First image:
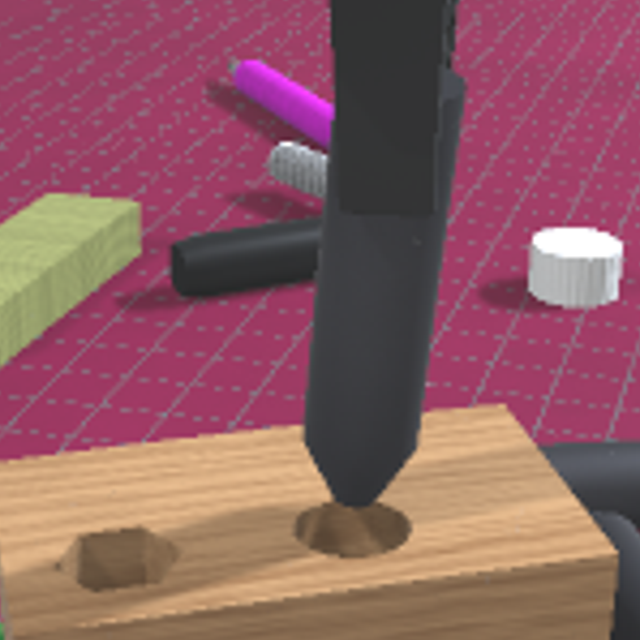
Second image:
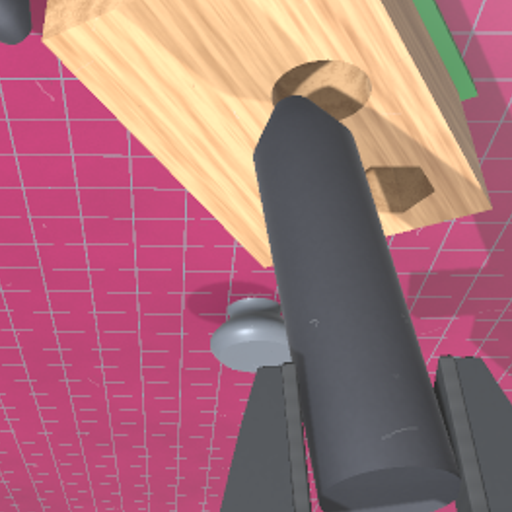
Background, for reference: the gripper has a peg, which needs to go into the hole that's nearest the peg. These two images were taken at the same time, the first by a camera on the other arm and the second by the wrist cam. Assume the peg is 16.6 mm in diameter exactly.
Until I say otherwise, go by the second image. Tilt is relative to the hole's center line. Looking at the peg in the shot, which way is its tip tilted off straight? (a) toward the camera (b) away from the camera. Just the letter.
b

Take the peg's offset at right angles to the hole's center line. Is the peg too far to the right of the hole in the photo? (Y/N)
N

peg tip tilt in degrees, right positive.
-5

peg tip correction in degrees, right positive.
5
